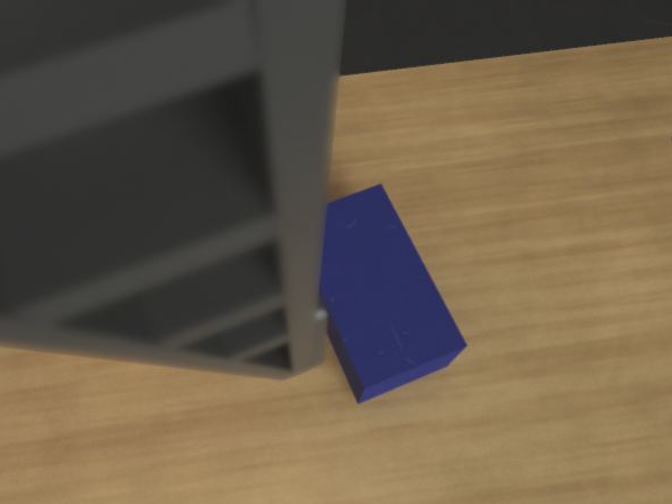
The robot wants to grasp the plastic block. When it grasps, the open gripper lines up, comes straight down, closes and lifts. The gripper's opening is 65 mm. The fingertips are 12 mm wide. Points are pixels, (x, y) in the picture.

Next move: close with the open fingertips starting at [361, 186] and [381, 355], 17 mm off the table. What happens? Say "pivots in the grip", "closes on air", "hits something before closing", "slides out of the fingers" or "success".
hits something before closing
